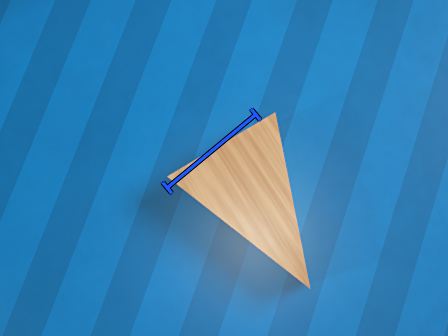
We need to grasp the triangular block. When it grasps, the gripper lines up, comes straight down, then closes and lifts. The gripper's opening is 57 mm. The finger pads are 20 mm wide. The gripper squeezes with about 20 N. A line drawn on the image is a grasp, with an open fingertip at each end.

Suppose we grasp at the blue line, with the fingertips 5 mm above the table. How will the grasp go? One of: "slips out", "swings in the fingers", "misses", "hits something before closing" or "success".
hits something before closing
